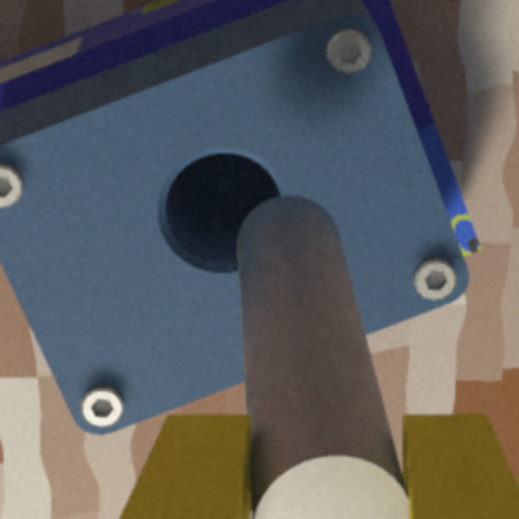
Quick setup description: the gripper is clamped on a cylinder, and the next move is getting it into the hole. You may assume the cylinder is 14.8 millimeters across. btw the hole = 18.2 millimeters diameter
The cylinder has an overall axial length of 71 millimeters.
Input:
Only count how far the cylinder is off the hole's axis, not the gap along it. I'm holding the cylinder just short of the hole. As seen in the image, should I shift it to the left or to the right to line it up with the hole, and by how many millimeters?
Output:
To the left, 9.2 mm
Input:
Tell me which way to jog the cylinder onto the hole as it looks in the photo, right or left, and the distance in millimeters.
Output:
Left, 9.2 millimeters
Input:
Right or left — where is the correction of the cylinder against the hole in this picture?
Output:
Left
